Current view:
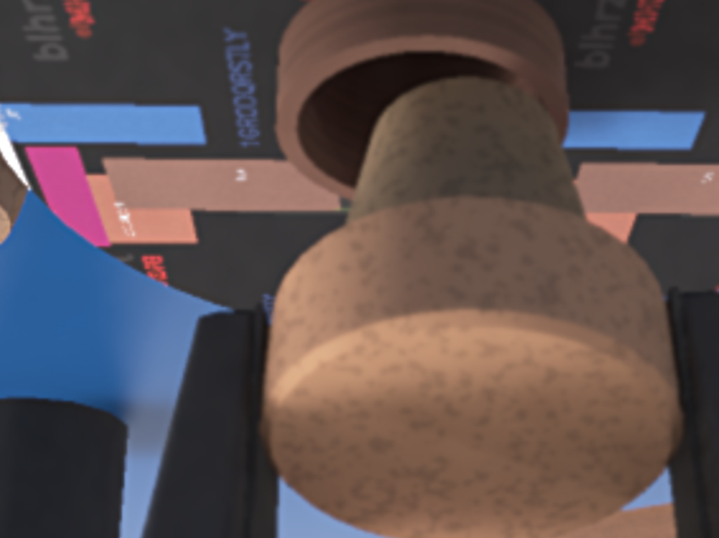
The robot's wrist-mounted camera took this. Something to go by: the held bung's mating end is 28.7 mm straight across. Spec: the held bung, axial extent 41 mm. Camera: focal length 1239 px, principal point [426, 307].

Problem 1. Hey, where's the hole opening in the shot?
[422, 132]
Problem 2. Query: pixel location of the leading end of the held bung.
[465, 150]
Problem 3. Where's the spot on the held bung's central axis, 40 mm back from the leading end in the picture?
[470, 437]
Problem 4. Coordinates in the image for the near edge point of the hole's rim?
[418, 50]
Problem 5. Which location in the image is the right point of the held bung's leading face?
[558, 148]
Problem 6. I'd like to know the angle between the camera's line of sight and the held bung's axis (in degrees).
43.4°
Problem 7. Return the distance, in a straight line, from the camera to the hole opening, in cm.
14.7 cm
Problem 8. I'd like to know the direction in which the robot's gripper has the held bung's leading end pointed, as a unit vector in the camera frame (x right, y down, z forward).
[0.01, -0.77, 0.63]
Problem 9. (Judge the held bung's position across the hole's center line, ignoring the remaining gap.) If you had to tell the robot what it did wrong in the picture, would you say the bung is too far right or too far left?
I'd say it's too far right.
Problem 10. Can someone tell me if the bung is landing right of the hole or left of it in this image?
It's landing right of it.
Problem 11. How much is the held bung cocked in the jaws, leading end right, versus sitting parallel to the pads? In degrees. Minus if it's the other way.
1.1
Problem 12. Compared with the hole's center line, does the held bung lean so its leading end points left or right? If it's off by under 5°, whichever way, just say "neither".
neither
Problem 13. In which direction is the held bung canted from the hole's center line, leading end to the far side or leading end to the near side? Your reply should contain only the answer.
Far side
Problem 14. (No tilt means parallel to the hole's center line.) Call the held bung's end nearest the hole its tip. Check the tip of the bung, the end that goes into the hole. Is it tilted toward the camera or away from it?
Away from it
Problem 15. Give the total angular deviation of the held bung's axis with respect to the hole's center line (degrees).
11.7°
